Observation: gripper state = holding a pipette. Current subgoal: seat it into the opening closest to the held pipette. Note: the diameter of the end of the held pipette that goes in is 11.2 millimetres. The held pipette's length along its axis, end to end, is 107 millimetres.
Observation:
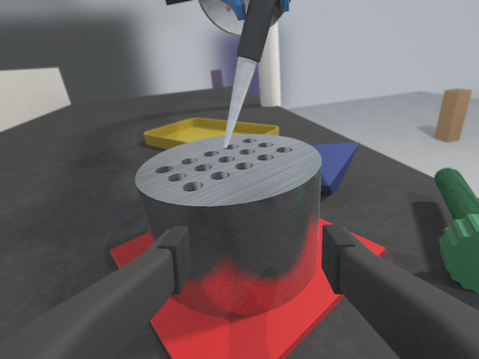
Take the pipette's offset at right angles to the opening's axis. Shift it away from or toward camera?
Away
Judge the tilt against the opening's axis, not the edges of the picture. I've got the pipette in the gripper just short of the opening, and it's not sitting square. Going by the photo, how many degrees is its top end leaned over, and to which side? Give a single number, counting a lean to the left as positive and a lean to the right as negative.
-21°
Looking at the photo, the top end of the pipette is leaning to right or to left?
right
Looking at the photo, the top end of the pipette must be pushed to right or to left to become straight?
left
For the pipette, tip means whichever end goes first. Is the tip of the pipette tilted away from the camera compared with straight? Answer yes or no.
no
